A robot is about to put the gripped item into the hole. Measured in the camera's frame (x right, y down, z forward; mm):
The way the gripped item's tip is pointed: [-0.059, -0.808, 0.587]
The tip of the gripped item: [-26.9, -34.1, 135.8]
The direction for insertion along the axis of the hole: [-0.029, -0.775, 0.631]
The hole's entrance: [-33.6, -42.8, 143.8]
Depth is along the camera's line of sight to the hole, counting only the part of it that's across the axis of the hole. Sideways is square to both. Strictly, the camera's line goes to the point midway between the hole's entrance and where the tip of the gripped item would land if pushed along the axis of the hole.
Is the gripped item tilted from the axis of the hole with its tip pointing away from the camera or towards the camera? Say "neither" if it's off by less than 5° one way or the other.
neither
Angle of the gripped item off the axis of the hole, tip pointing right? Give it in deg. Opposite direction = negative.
-3
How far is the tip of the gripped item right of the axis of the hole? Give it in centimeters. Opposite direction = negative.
+0.58
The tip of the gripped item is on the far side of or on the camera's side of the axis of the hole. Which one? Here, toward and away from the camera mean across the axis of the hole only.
Camera's side
